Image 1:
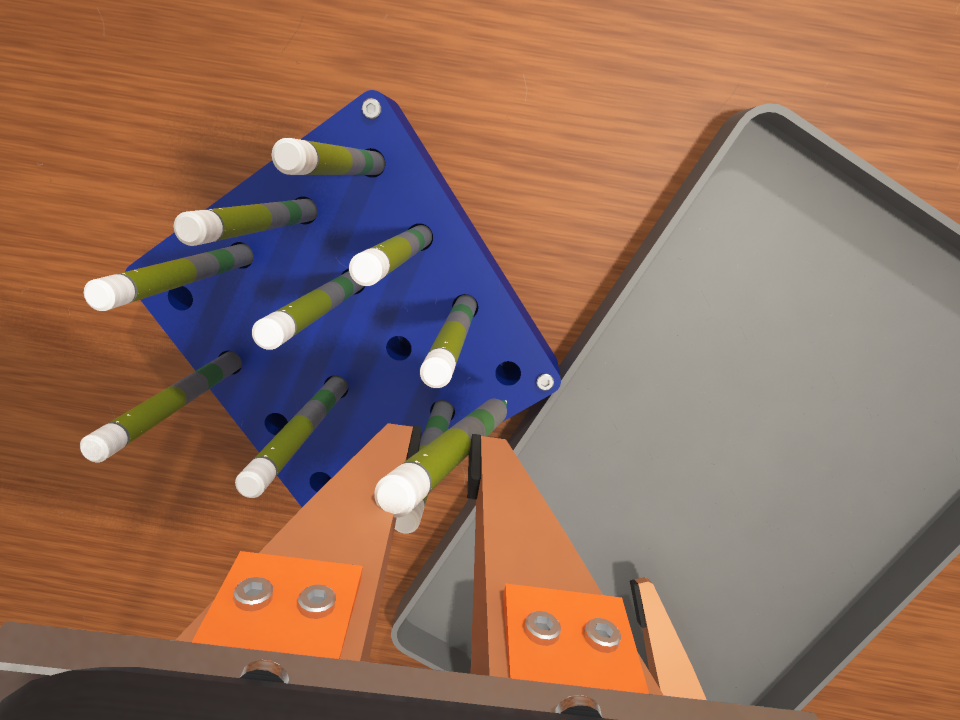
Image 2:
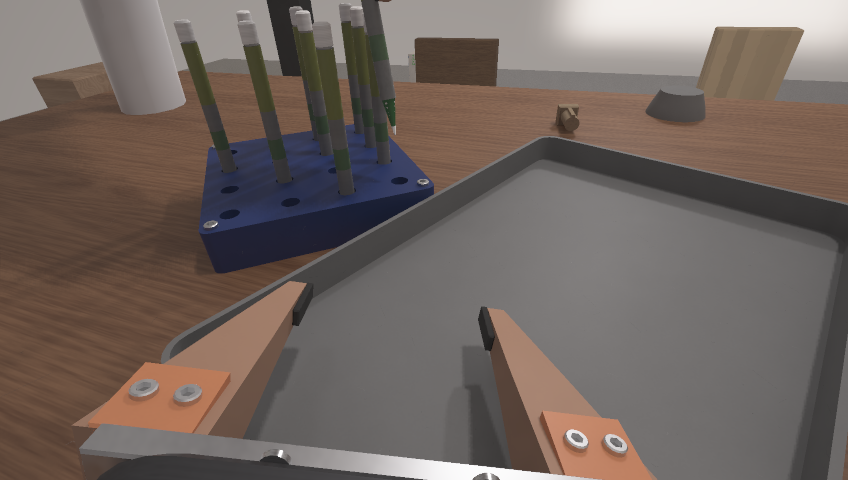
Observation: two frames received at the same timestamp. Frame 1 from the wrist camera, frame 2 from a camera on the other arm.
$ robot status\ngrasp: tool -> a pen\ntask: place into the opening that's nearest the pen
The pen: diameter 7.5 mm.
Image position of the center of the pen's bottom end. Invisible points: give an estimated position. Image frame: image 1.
(505, 401)
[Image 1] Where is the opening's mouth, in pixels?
(508, 373)
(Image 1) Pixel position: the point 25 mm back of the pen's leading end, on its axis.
(488, 416)
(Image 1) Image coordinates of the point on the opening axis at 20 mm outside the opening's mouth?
(506, 391)
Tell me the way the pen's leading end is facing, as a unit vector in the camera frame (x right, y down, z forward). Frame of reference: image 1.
[0.24, -0.11, 0.97]
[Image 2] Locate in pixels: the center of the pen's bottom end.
(395, 134)
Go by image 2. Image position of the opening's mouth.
(399, 180)
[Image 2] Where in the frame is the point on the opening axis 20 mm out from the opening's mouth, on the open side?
(396, 144)
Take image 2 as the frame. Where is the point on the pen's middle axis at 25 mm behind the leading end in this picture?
(384, 81)
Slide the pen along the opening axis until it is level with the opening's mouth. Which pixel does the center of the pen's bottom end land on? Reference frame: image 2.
(398, 181)
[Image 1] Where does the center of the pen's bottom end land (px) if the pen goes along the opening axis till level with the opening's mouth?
(507, 376)
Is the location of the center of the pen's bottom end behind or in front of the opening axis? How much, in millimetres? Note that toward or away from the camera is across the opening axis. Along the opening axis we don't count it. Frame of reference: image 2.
1.2 mm in front
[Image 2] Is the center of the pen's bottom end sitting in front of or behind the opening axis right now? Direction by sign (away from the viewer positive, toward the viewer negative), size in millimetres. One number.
-1.2
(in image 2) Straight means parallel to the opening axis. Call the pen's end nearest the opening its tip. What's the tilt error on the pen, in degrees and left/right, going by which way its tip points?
7° right
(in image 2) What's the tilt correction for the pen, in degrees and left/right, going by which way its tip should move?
7° left
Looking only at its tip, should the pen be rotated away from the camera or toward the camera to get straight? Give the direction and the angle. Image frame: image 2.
Away from the camera, 13°
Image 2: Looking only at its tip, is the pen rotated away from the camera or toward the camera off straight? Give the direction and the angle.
Toward the camera, 13°
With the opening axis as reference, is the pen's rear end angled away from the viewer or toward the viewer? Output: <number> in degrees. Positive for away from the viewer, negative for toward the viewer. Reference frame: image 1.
-10
